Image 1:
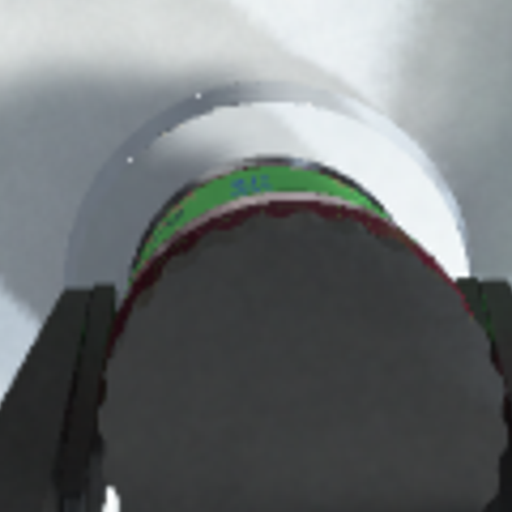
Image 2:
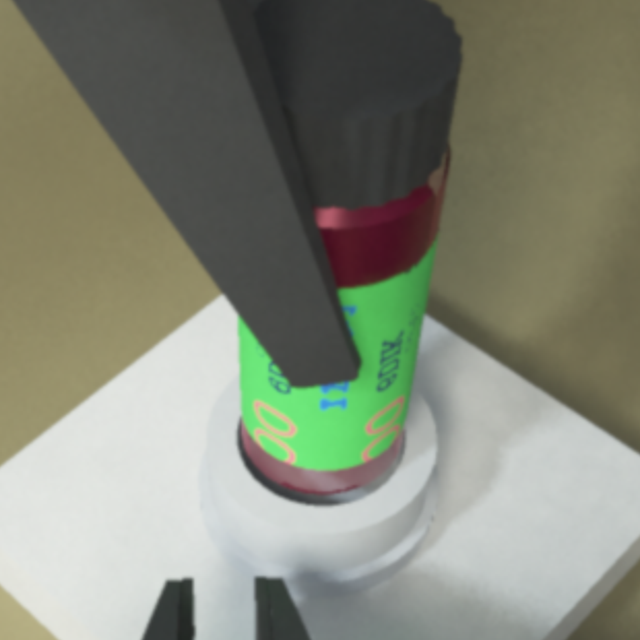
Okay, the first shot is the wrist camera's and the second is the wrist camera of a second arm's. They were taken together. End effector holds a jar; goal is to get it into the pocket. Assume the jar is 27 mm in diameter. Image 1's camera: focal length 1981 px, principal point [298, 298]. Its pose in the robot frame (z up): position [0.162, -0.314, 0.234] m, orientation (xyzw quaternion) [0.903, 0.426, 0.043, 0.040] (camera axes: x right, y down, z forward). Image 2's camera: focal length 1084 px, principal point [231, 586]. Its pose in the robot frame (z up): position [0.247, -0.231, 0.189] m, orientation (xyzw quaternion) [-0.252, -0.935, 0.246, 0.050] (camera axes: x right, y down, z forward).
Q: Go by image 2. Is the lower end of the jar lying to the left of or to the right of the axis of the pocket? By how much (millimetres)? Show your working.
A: Leading end at [321, 434], pocket at [320, 435]
Gap along the axis ≈ 0.2 mm
Pushed straight in, it lands at [321, 435]
Its miss has a component of 0.8 px to the right
Scale that way ≈ 5.92 px/mm
Offset = 0.8 / 5.92 = 0.1 mm
Answer: right, 0.1 mm
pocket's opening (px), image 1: [273, 301]
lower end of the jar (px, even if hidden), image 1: [272, 300]
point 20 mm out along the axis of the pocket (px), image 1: [280, 326]
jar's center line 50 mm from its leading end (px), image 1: [291, 377]
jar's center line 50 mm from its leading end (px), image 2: [337, 198]
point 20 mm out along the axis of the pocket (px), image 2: [326, 356]
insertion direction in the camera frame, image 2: [0.03, 0.49, 0.87]
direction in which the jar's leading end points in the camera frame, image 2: [0.03, 0.49, 0.87]
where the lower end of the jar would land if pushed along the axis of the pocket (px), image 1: [272, 300]
